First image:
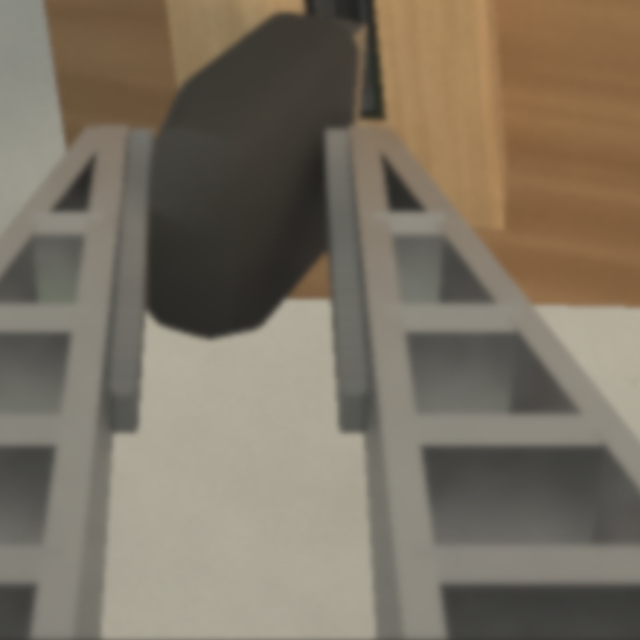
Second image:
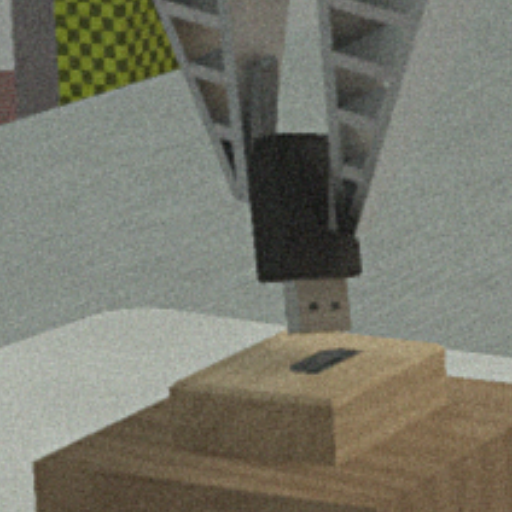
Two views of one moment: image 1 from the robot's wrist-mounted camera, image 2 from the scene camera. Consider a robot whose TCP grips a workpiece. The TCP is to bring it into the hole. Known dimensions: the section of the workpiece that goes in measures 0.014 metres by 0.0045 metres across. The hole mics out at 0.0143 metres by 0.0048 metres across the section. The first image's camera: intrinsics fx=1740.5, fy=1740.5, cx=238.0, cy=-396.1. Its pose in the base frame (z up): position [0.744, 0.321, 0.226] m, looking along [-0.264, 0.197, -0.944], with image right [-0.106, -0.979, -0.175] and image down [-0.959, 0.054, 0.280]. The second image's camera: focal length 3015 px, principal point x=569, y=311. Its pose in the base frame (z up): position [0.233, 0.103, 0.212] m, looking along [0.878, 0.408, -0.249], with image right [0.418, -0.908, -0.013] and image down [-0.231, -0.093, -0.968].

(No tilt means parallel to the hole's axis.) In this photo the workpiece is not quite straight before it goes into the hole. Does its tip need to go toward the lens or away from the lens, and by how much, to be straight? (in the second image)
Away from the lens, 17°

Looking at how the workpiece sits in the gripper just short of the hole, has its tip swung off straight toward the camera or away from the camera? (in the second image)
Its tip has swung 17° toward the camera.

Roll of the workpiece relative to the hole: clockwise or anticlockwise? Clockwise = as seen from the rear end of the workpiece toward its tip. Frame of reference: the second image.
Clockwise

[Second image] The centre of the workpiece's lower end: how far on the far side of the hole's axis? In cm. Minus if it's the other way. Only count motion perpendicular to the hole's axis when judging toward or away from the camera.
-0.16

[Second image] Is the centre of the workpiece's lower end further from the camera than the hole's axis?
No
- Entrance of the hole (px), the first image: x=343, y=45
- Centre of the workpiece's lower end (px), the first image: x=338, y=91
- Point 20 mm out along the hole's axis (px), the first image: x=315, y=167
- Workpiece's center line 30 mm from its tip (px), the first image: x=208, y=217
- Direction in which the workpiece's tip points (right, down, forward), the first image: [0.39, -0.07, 0.92]
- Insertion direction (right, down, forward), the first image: [0.17, -0.28, 0.94]
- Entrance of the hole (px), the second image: x=322, y=360
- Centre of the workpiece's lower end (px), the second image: x=316, y=333
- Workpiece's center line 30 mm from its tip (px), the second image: x=298, y=154
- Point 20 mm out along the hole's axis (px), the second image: x=318, y=244
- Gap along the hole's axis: 0.52 cm
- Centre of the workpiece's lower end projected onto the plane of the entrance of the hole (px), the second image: x=317, y=363
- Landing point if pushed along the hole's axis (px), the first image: x=345, y=62

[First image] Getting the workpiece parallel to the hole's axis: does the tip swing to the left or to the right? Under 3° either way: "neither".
Left

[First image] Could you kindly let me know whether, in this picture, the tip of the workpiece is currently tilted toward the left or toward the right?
The tip is tilted toward the right.
